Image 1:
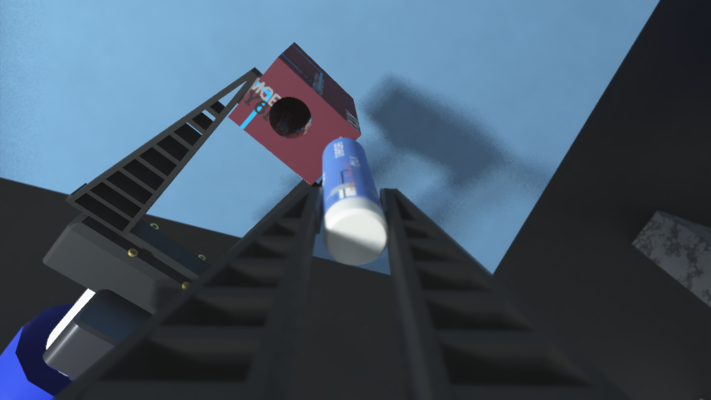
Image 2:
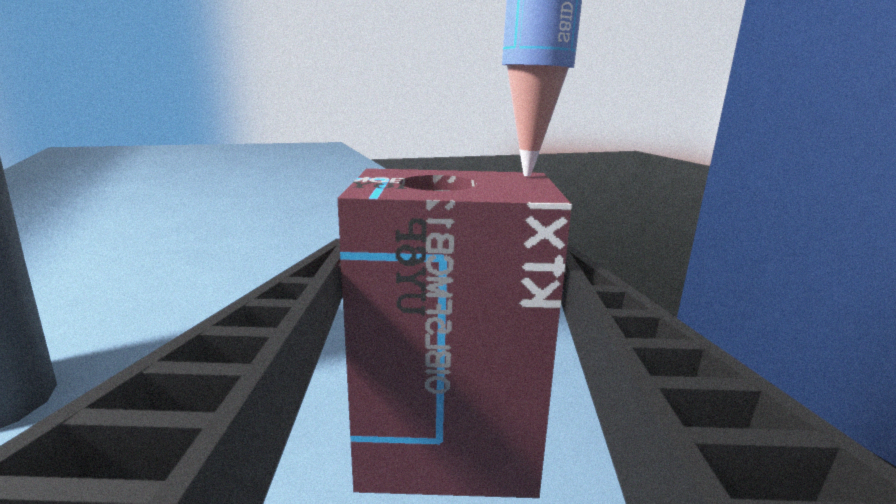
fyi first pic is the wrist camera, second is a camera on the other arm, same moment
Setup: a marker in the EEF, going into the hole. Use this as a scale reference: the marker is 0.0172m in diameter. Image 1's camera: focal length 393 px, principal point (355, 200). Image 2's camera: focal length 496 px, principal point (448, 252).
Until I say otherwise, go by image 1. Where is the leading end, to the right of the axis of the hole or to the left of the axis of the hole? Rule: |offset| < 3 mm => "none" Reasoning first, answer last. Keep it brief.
Leading end at (341, 138), hole at (290, 118)
Gap along the axis ≈ 0.6 mm
Pushed straight in, it lands at (341, 138)
Its miss has a component of 53.1 px to the right
Scale that way ≈ 2.24 px/mm
Offset = 53.1 / 2.24 = 23.7 mm
Final answer: Right

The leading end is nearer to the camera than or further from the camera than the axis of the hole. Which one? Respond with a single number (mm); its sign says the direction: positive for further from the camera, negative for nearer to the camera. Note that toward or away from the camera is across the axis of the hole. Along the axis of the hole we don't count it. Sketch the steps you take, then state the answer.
Image 1: leading end at (341, 138), hole at (290, 118)
Image 2: leading end at (527, 175), hole at (437, 182)
Let g be the gap along the axis, d the offset away from image 1's camera, and s the offset to the right in image 1
s ≈ 23.8 mm
In image 1 it looks -0.3 mm out along the axis: 0.27 g + 0.93 d - 0.24 s = -0.3
In image 2 it looks 2.2 mm out along the axis: 0.98 g - 0.17 d + 0.11 s = 2.2
Solving: g = 0.6 mm, d = 5.7 mm
Final answer: 5.7
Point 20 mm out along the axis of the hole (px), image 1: (285, 130)
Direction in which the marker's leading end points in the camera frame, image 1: [-0.08, -0.44, 0.89]
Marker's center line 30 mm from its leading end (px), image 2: (539, 50)
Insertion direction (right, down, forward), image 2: [-0.02, 0.94, 0.34]
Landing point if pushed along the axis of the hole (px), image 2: (527, 177)
